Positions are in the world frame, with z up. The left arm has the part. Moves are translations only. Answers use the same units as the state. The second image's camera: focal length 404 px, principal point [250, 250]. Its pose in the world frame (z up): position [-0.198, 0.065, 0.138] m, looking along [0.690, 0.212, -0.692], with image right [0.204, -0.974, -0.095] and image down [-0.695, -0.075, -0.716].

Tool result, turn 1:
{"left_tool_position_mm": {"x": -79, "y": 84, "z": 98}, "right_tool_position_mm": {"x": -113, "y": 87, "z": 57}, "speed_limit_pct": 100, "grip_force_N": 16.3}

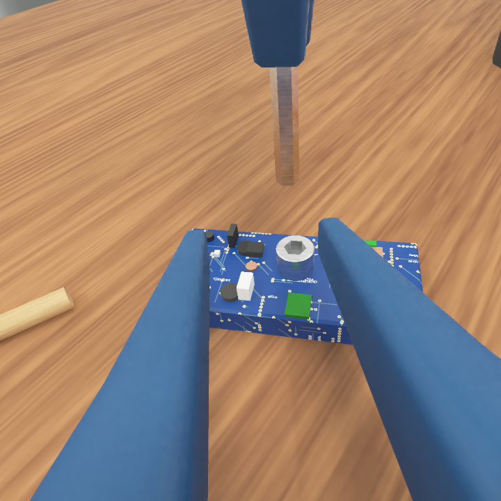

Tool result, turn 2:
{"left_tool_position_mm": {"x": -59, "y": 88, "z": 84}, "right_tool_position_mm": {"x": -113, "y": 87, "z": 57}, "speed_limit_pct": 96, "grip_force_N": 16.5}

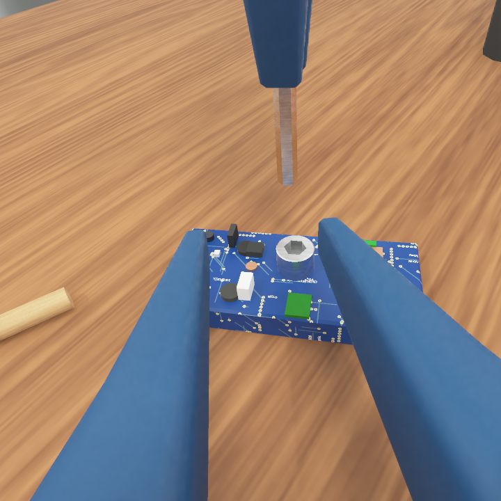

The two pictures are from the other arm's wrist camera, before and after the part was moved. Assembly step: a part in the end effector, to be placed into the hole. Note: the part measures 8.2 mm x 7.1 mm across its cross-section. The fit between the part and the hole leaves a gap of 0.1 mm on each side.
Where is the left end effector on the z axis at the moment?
84
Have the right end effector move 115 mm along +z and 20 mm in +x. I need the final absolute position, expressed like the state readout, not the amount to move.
{"x": -93, "y": 87, "z": 172}
